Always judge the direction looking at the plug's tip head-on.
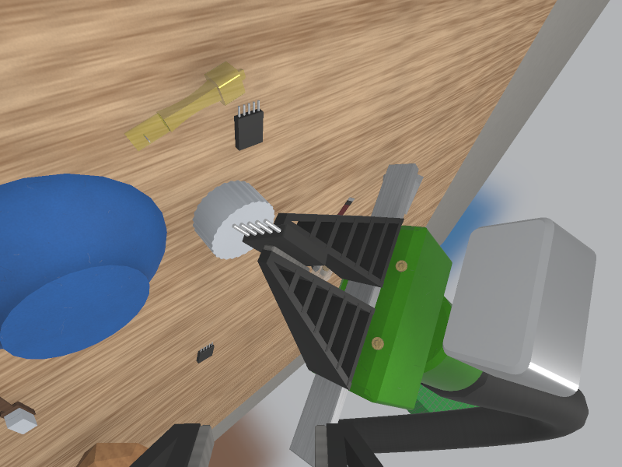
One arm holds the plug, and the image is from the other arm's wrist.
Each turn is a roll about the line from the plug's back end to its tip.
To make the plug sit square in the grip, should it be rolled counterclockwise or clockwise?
clockwise
